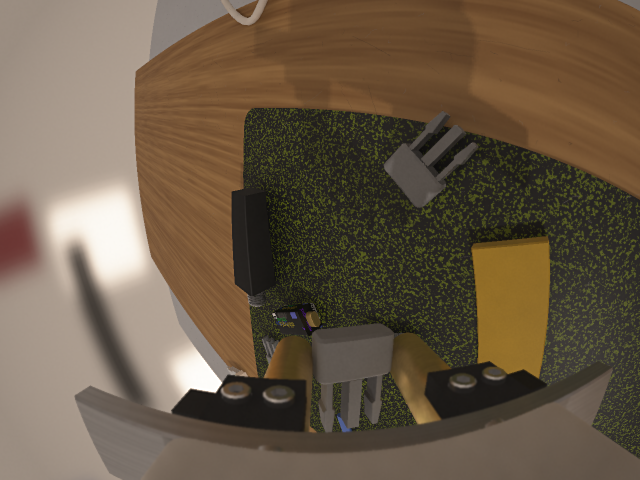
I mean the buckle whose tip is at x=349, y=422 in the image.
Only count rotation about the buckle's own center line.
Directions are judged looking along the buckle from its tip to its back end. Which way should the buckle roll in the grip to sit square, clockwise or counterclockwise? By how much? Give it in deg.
Counterclockwise, 14 degrees
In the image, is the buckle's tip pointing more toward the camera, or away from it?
Away
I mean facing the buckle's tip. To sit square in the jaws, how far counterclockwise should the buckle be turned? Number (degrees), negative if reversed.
14
